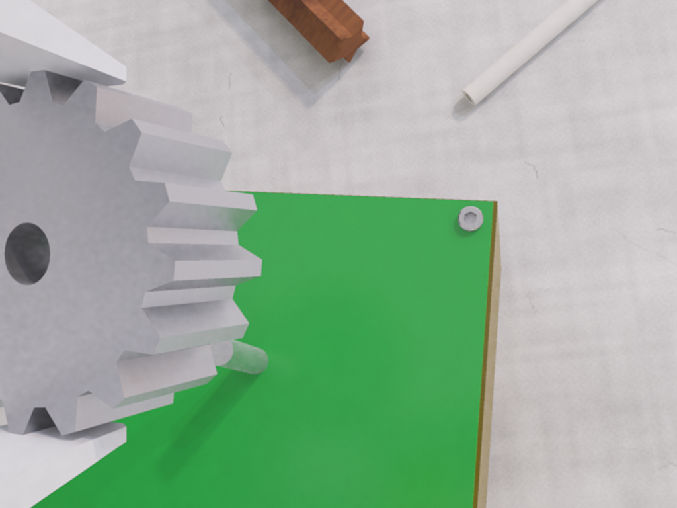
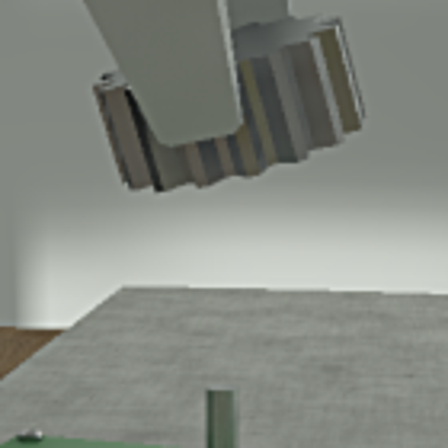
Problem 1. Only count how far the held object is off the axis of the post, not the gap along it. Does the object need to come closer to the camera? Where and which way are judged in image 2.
Yes.
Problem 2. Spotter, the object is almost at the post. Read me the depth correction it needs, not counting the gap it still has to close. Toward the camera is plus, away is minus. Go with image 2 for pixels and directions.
+11.0 mm
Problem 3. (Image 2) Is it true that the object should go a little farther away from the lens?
No
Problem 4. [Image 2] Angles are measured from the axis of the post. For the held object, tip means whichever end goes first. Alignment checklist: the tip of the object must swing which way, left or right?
left
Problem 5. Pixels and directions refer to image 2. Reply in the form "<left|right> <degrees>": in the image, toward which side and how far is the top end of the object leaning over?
left 15
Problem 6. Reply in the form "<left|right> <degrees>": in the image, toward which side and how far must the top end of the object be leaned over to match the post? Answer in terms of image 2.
right 15
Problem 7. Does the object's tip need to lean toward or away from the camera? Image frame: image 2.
It needs to lean toward the camera.
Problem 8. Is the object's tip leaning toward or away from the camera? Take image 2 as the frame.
It's leaning away from the camera.
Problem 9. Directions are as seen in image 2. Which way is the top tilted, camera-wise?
Toward the camera.
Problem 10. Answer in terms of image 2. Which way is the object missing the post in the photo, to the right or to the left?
It's missing it to the right.
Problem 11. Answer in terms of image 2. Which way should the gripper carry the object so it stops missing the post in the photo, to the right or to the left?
It should carry it to the left.
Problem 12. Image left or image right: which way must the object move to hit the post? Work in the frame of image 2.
Image left
